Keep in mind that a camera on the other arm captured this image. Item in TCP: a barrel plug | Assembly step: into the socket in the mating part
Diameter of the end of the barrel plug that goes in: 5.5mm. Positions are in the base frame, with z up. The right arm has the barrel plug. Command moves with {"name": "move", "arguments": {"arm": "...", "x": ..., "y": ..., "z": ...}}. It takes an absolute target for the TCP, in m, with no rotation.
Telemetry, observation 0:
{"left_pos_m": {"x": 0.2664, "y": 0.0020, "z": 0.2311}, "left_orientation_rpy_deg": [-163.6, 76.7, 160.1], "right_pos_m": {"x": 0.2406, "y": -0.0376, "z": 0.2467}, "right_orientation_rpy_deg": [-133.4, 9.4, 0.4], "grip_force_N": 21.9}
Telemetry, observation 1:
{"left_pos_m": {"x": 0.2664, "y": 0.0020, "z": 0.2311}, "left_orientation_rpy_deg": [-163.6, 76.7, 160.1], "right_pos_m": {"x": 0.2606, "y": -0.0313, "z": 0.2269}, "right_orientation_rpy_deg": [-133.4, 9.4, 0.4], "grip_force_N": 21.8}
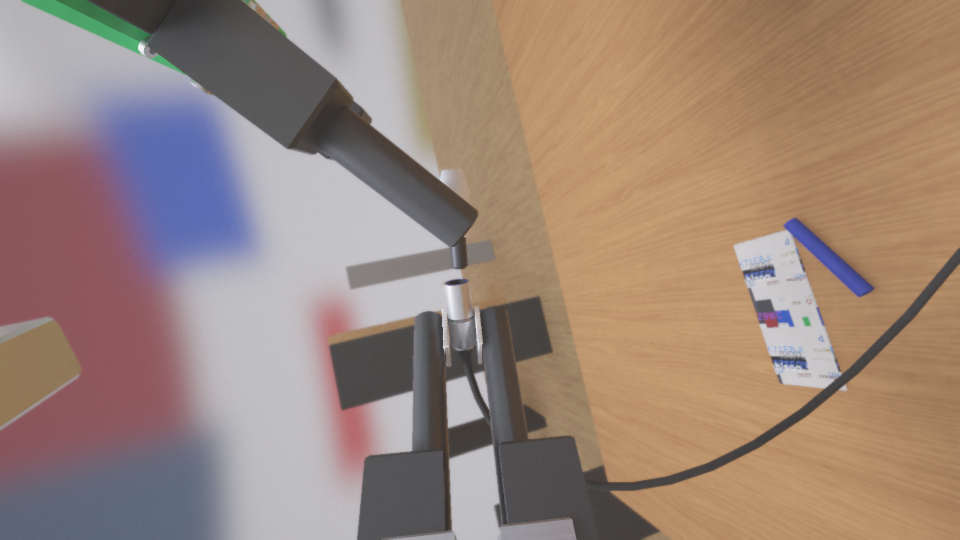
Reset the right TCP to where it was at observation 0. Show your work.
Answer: Now at {"x": 0.2606, "y": -0.0313, "z": 0.2269}
Move by {"x": -0.0200, "y": -0.0063, "z": 0.0198}
x: 0.2606 - 0.0200 = 0.2406
y: -0.0313 - 0.0063 = -0.0376
z: 0.2269 + 0.0198 = 0.2467
Answer: {"name": "move", "arguments": {"arm": "right", "x": 0.2406, "y": -0.0376, "z": 0.2467}}

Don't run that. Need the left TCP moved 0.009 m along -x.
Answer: {"name": "move", "arguments": {"arm": "left", "x": 0.2574, "y": 0.0020, "z": 0.2311}}
